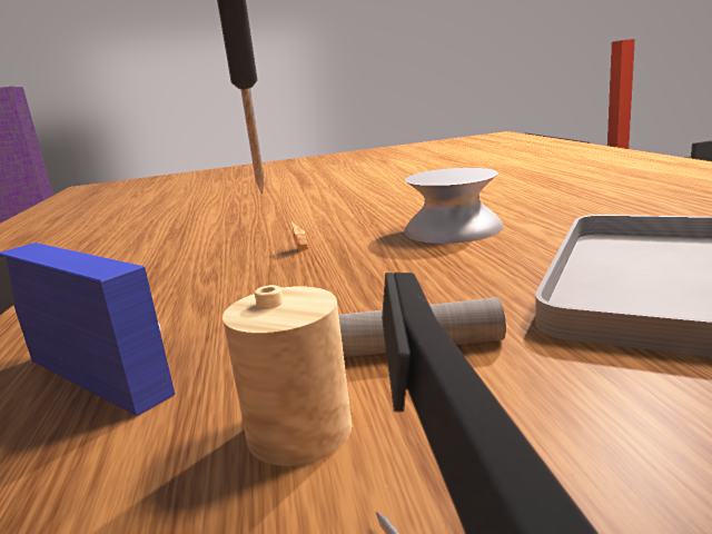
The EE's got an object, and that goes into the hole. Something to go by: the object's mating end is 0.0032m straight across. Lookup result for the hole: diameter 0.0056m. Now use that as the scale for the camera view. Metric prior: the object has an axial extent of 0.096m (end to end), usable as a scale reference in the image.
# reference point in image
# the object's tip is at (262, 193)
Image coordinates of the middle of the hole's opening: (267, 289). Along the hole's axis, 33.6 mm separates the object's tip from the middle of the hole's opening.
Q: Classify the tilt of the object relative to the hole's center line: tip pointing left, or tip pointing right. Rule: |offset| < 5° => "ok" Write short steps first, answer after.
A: Tip at (262, 193)
50 mm back along its center line: (237, 39)
If it were straight, that would be at (237, 39)
The difference has a component of 0.1 px left
At about 3.23 px/mm, that's 0.1 / 3.23 = 0.0 mm
Its rear end leans asin(0.0 / 50) = 0° that way
So: ok
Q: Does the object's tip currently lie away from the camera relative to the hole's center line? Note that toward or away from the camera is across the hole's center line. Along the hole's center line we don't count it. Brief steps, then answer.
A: Tip at (262, 193), hole at (267, 289)
Gap along the axis ≈ 33.6 mm
Pushed straight in, it lands at (276, 283)
Its miss has a component of 5.3 px away from the camera
Scale that way ≈ 0.92 px/mm
Offset = 5.3 / 0.92 = 5.8 mm
So: Yes
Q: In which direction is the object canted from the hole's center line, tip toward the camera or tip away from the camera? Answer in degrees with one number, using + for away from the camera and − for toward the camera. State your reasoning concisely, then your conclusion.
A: If it were straight, the object would be seen about 80° from end-on
It's seen about 71° from end-on
Its rear end leans 80 - 71 = 9° toward the camera, so its tip points away from the camera
So: +9
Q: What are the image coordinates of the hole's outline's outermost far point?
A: (267, 287)
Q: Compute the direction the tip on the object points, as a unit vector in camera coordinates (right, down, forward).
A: [0.07, 0.88, 0.46]
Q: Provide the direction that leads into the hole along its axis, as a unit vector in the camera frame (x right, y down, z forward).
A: [0.10, 0.94, 0.32]
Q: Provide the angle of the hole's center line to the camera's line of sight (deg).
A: 70°
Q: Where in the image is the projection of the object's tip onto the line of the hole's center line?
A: (252, 197)
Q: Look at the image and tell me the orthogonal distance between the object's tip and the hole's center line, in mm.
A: 6.7 mm
